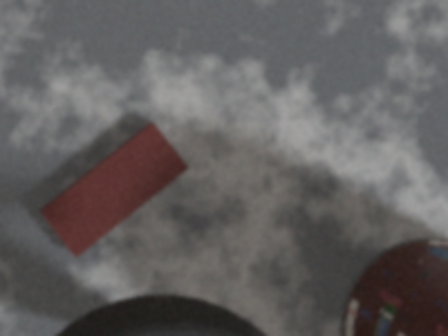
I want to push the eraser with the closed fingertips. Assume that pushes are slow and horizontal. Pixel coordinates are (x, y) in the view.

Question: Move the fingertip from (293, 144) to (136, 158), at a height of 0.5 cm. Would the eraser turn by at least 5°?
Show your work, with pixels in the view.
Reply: In the view, it goes mostly left.
The center of mass is at (114, 188).
The push's line passes above the center of mass.
Pushing left, above the center of mass, turns it counterclockwise.
Answer: Yes
